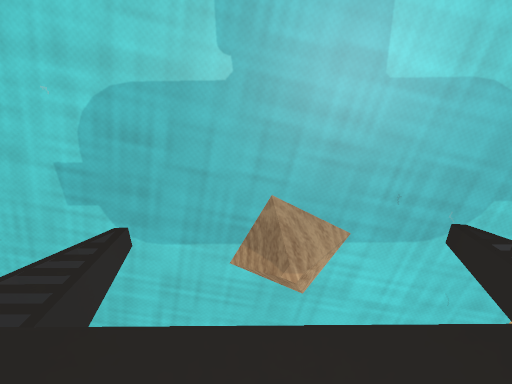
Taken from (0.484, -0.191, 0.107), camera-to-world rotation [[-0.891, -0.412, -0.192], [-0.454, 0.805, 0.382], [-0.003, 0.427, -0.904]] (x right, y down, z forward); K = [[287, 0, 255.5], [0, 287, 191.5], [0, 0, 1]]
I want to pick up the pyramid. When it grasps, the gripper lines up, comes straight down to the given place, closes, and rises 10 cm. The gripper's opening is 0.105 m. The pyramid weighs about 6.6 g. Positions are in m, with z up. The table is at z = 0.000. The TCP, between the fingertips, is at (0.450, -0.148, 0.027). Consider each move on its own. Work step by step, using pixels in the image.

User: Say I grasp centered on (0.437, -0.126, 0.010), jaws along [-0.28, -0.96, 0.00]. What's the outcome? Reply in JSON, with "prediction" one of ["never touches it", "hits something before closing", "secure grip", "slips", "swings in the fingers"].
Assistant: Open fingertips: (207, 326) and (389, 178)
Their height above the table: 0.010 m
Way in: clear.
The fingers overlap it by 0.007 m from their tips.
They meet a corner or a slope.
That's too steep for friction to hold.
Answer: {"prediction": "slips"}

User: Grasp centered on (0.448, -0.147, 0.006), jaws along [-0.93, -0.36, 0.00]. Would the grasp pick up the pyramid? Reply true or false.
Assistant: Open fingertips: (153, 196) and (414, 221)
Their height above the table: 0.006 m
Way in: clear.
Between the pads: nothing. They close 0.002 m short of it.
Answer: false

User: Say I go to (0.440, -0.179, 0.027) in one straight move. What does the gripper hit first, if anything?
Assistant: Path of the gripper's tip: (288, 235) to (370, 169)
Height above the table: 0.027 m to 0.027 m
Nothing is in the way.
Answer: Nothing
